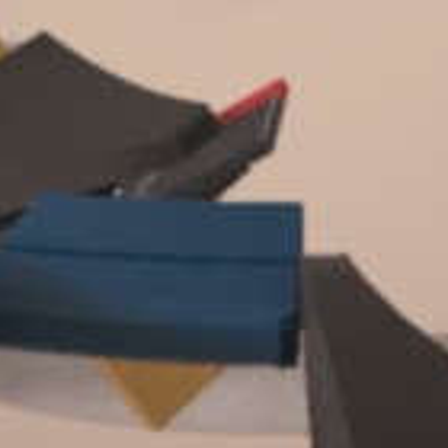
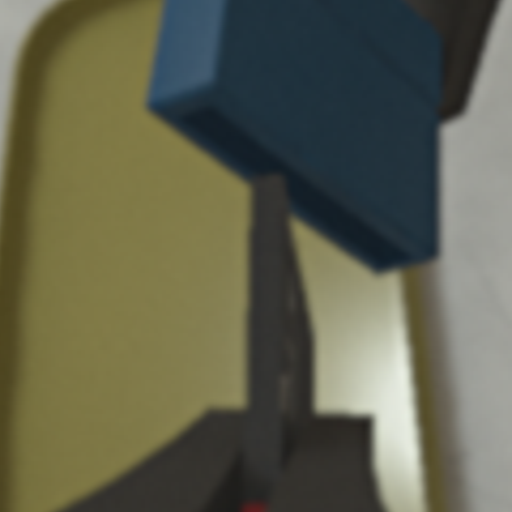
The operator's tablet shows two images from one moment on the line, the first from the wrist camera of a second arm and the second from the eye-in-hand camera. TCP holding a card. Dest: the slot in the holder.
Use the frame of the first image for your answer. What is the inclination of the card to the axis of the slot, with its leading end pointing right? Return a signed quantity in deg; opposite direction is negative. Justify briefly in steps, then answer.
Leading end at (176, 196)
10 mm back along its center line: (190, 169)
If it were straight, that would be at (188, 165)
The difference has a component of 3.8 px right
At about 8.27 px/mm, that's 3.8 / 8.27 = 0.5 mm
Its rear end leans asin(0.5 / 10) = 3° that way, so its leading end points left
Answer: -3
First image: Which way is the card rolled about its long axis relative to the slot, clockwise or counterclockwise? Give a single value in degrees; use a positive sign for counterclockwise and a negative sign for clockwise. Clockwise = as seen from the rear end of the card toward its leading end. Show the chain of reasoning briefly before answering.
Across its leading end, its midline runs from (171, 188) to (181, 203)
Matched to the slot, that would run from (176, 187) to (176, 204)
So it's rolled about 32° clockwise
Answer: -32
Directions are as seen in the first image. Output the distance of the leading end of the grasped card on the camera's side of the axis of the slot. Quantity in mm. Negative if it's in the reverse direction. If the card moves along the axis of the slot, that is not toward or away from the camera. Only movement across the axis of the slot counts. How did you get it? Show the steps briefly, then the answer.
The first image: leading end at (176, 196), slot at (169, 225)
The second image: leading end at (285, 261), slot at (304, 194)
Let g be the gap along the axis, d the offset away from the first image's camera, and s the offset to the right in the first image
s ≈ -0.4 mm
In the first image it looks 3.4 mm out along the axis: 0.44 g - 0.9 d = 3.4
In the second image it looks 4.9 mm out along the axis: 0.86 g - 0.43 d + 0.26 s = 4.9
Solving: g = 5.2 mm, d = -1.2 mm
Answer: 1.2
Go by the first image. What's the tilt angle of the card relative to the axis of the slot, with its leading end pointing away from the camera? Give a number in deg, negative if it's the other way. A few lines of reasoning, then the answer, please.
Leading end at (176, 196)
10 mm back along its center line: (190, 169)
If it were straight, that would be at (188, 165)
The difference has a component of 2.7 px away from the camera
At about 7.52 px/mm, that's 2.7 / 7.52 = 0.4 mm
Its rear end leans asin(0.4 / 10) = 2° that way, so its leading end points toward the camera
Answer: -2
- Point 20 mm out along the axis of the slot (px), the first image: (193, 161)
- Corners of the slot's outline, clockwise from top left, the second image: (176, 116), (210, 104), (413, 257), (382, 266)
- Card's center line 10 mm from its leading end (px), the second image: (285, 390)
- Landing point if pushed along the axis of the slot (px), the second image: (290, 199)
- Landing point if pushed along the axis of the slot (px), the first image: (169, 214)
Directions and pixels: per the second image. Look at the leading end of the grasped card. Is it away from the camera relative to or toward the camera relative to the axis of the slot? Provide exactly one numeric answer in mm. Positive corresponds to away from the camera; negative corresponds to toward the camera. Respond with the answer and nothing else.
0.9
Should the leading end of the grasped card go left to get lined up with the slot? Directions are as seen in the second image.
No
